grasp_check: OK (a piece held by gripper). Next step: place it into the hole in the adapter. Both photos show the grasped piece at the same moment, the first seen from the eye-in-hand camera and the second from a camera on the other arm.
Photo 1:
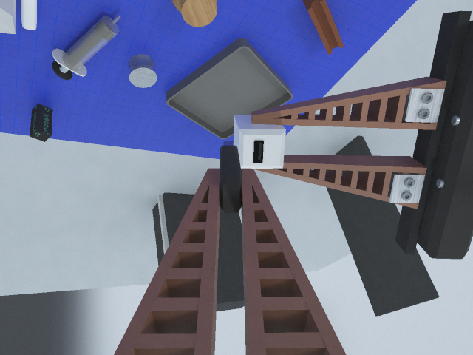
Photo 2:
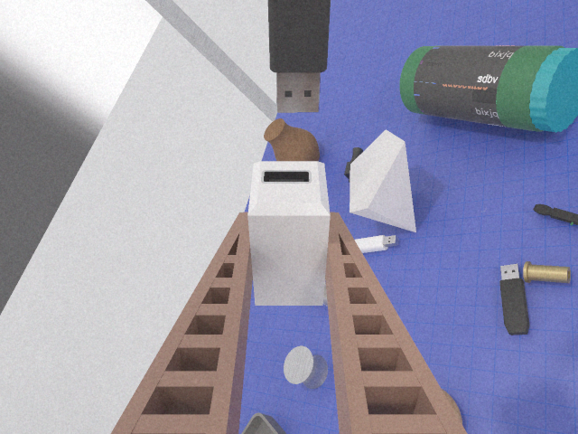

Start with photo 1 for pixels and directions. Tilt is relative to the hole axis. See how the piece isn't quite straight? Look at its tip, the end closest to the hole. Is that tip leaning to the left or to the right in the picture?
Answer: Right
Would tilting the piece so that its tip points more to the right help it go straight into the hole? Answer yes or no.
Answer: no
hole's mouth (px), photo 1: (258, 152)
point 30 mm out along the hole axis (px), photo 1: (267, 172)
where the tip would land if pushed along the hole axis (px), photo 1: (227, 146)
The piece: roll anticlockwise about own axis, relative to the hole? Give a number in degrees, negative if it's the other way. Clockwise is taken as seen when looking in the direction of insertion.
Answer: 1
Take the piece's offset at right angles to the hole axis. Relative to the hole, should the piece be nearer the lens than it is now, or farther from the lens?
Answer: Farther
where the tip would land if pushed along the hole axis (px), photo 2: (297, 146)
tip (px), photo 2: (297, 109)
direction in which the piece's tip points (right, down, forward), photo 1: [-0.04, -0.36, 0.93]
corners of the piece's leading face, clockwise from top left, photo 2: (276, 106), (318, 106), (319, 113), (276, 113)
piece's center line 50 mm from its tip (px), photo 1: (231, 197)
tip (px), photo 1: (228, 153)
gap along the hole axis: 12.0 mm
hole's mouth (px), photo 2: (286, 176)
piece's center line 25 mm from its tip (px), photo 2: (298, 16)
